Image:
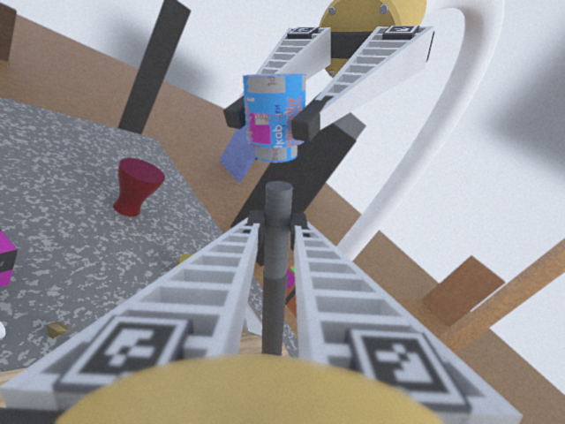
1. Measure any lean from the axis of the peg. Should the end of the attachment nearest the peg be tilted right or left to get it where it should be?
left
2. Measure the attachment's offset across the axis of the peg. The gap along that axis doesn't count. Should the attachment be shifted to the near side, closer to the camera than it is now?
Yes
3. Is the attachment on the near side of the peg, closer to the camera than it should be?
No
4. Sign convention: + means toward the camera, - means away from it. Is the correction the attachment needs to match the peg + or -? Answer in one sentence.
The correction is +.
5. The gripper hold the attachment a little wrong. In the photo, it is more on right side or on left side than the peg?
Left side
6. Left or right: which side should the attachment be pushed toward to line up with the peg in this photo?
right
